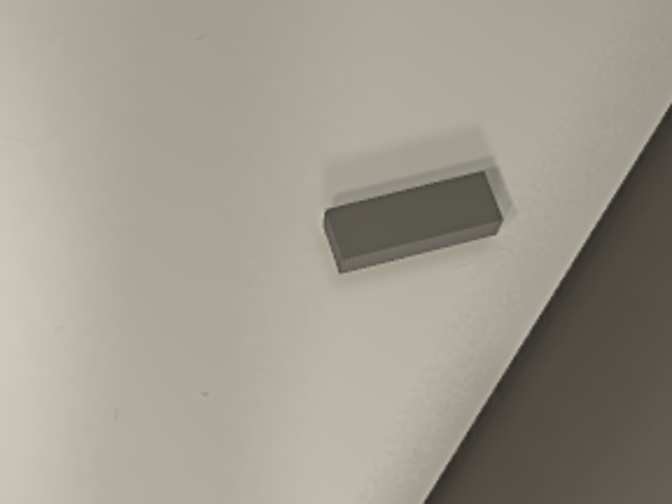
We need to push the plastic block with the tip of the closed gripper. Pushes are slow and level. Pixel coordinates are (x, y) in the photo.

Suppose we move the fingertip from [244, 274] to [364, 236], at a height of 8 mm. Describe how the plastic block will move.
It slides along with almost no turn.
